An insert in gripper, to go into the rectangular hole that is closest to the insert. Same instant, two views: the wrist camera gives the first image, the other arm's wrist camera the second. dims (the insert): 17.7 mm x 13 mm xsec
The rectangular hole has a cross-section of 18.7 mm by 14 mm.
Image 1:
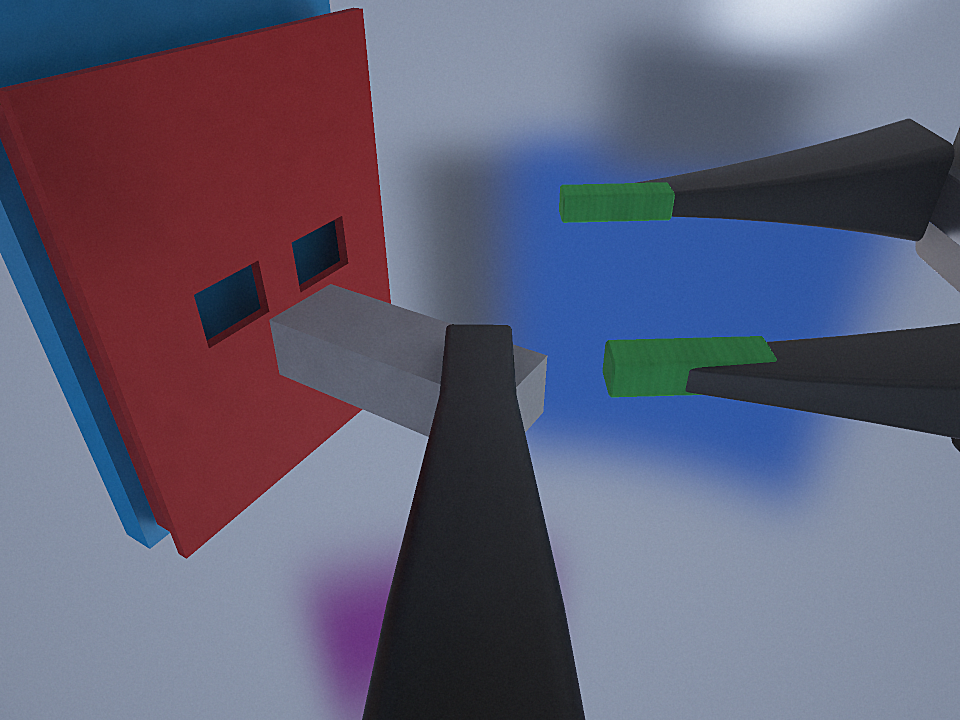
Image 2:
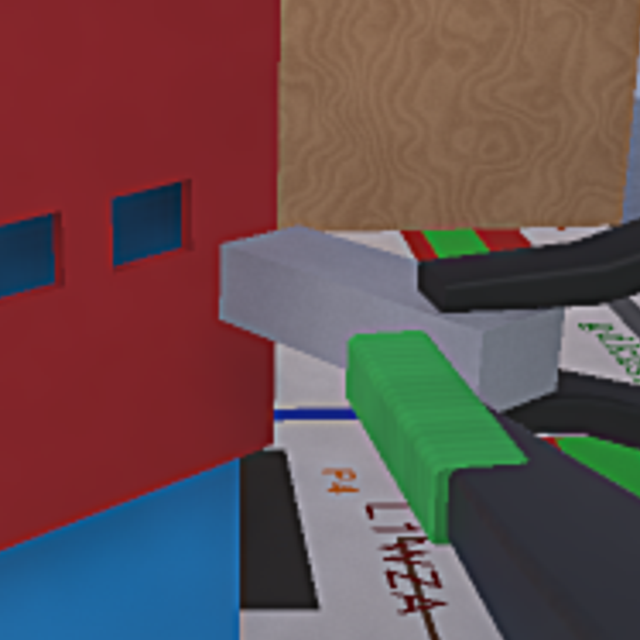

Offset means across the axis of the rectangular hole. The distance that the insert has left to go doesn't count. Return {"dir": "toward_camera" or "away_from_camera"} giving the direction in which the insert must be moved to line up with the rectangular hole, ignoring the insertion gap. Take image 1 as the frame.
{"dir": "away_from_camera"}

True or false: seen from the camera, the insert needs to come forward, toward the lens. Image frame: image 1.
False

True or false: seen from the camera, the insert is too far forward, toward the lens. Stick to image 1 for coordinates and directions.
True

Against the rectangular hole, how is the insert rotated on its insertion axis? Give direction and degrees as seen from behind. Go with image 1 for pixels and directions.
Clockwise 2°

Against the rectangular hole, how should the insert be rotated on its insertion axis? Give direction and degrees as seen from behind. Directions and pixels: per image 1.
Anticlockwise 2°
